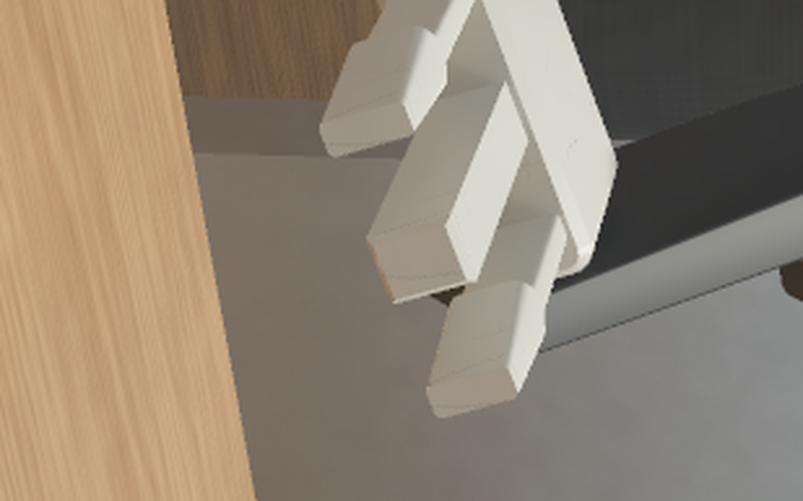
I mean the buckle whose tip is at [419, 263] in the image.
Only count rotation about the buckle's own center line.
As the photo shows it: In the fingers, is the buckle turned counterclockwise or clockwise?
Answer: counterclockwise

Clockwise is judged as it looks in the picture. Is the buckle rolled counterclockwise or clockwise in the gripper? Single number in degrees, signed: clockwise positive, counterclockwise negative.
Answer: -17
